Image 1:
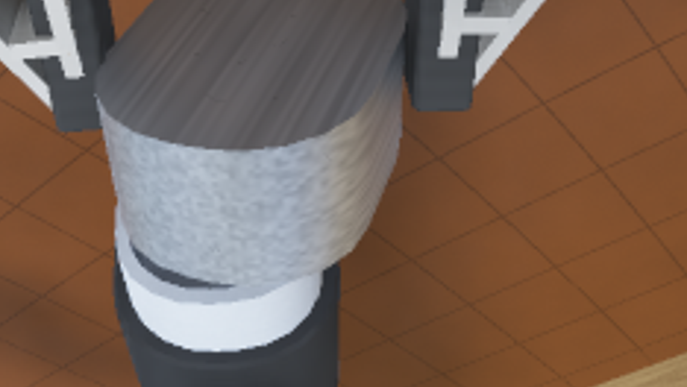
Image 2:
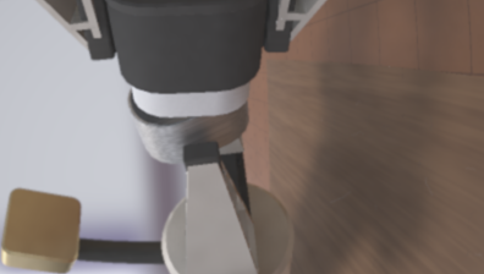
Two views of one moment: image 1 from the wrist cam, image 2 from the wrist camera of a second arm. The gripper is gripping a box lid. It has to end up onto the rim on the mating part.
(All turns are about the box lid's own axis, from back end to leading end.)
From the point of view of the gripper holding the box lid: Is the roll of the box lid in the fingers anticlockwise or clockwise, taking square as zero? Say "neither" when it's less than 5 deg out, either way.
clockwise

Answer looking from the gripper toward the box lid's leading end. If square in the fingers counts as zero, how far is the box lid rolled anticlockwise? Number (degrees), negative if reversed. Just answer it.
-22
